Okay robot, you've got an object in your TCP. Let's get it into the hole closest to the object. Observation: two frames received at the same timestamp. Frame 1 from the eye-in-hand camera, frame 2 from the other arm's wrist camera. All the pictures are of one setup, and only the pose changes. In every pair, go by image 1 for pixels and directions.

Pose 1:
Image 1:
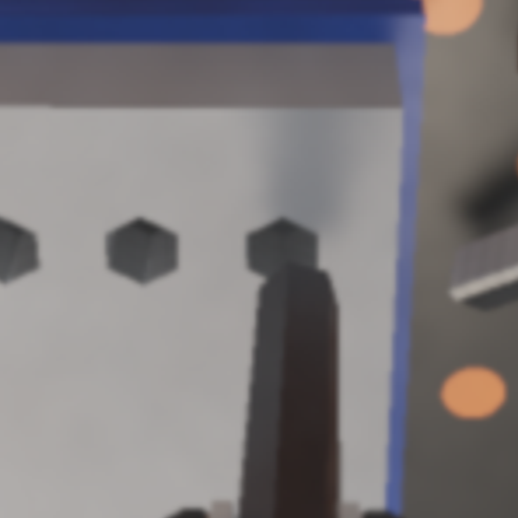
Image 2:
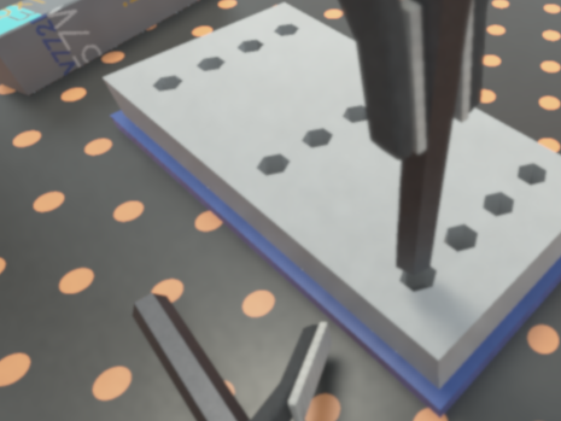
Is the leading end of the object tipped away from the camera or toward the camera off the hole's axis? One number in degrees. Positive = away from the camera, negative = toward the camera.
6.7

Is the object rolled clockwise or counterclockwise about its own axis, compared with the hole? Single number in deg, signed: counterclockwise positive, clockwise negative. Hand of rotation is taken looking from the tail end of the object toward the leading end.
15.1

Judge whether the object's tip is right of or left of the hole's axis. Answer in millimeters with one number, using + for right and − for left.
2
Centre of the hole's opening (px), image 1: (282, 252)
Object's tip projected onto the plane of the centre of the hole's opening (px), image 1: (298, 248)
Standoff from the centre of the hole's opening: 9 mm

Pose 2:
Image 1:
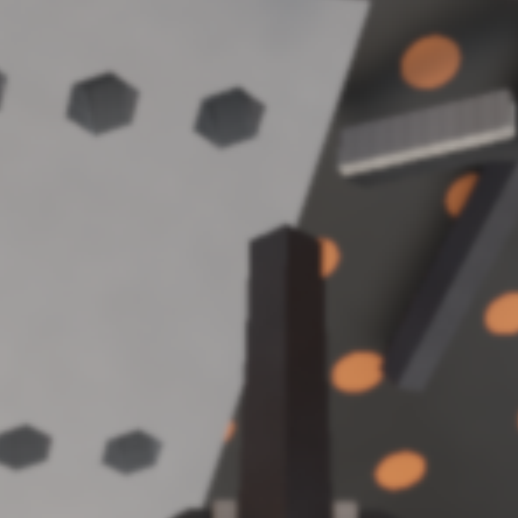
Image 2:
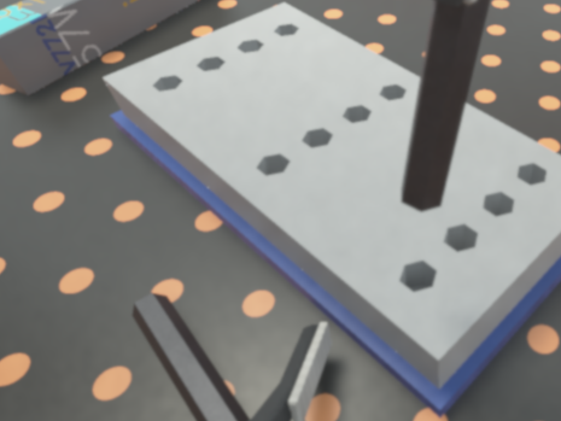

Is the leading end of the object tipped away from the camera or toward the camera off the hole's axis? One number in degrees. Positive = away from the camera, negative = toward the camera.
8.6

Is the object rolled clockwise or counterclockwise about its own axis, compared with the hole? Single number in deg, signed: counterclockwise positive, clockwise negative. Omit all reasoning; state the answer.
14.6

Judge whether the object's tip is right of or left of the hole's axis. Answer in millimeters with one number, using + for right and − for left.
1
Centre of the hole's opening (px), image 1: (229, 118)
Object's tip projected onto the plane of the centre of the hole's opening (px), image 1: (236, 101)
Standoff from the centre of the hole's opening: 29 mm
